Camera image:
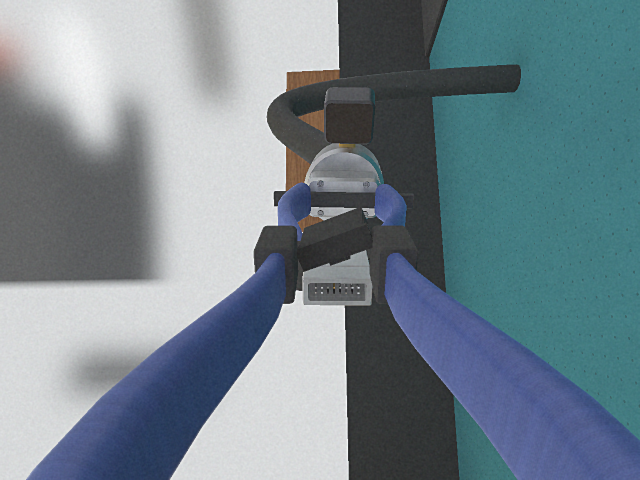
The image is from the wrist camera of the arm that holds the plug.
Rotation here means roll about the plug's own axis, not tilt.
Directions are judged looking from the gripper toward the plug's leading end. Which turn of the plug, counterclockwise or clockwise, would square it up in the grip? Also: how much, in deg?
clockwise, 22°

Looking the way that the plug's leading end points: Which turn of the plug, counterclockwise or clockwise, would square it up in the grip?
clockwise

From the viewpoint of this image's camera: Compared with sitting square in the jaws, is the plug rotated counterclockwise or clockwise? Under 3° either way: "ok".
counterclockwise

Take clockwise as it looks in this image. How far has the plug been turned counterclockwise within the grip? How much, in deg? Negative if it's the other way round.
22
